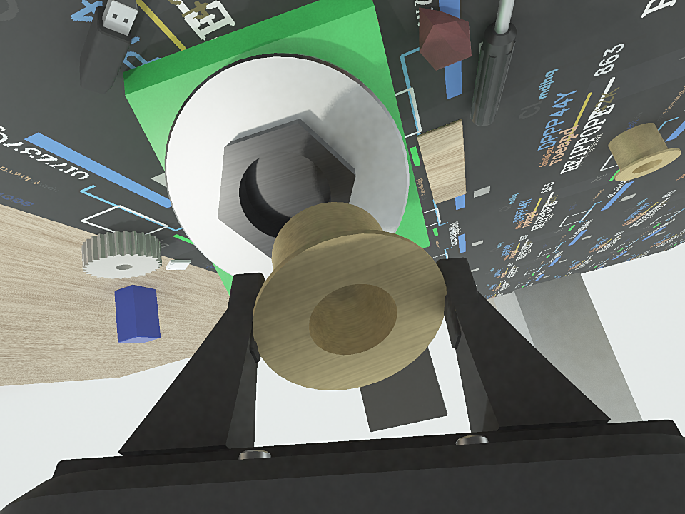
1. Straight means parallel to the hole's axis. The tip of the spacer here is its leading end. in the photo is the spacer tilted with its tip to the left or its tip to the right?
left
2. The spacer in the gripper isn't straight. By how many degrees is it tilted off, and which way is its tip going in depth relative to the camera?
2.3°, tip toward the camera
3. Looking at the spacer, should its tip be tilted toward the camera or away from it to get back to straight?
away
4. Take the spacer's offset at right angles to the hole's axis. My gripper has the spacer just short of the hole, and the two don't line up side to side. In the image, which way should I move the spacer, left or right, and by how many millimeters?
Left, 19 mm
